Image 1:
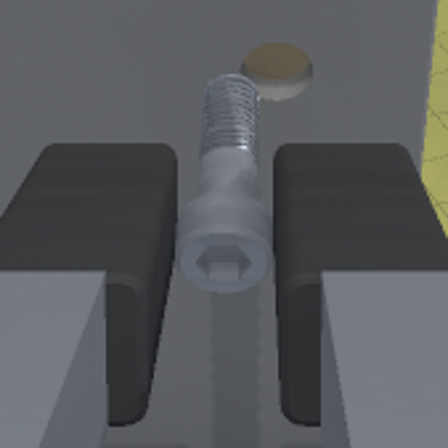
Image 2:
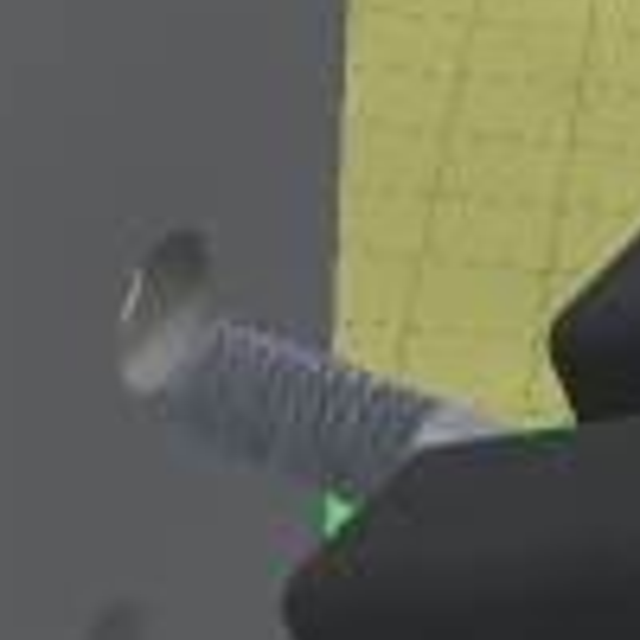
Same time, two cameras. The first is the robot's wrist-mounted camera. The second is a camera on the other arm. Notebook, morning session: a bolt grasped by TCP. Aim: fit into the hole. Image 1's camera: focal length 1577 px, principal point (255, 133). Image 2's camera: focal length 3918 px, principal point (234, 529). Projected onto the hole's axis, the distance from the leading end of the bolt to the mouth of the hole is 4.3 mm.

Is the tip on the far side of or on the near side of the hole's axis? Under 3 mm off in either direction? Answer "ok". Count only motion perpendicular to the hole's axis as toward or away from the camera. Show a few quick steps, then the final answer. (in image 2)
Image 2: tip at (206, 376), hole at (164, 312)
Image 1: tip at (231, 93), hole at (276, 71)
Let g be the gap along the axis, d the offset away from image 2's camera, and s the offset downward in image 2
s ≈ 1.8 mm
In image 2 it looks 2.2 mm out along the axis: 0.9 g + 0.45 d = 2.2
In image 1 it looks -4.0 mm across the axis (right is positive): 0.78 d - 0.62 s = -4.0
Solving: g = 4.3 mm, d = -3.7 mm
Final answer: Near side
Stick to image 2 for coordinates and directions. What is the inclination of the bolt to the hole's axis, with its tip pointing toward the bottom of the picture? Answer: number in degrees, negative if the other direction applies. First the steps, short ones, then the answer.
Tip at (206, 376)
10 mm back along its center line: (439, 470)
If it were straight, that would be at (442, 459)
The difference has a component of 11.2 px toward the bottom of the picture
At about 27.83 px/mm, that's 11.2 / 27.83 = 0.4 mm
Its tail end leans asin(0.4 / 10) = 2° that way, so its tip points toward the top of the picture
Final answer: -2
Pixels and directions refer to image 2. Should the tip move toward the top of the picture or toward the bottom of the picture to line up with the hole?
Up
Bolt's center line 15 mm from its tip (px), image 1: (225, 214)
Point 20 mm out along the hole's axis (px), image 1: (279, 223)
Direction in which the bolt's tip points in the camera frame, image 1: [0.02, -0.66, 0.75]
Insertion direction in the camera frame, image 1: [0.00, -0.64, 0.77]
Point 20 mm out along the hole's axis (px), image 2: (632, 473)
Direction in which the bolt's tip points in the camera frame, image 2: [-0.84, -0.35, 0.40]
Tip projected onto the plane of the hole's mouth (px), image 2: (107, 341)
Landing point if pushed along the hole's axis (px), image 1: (232, 64)
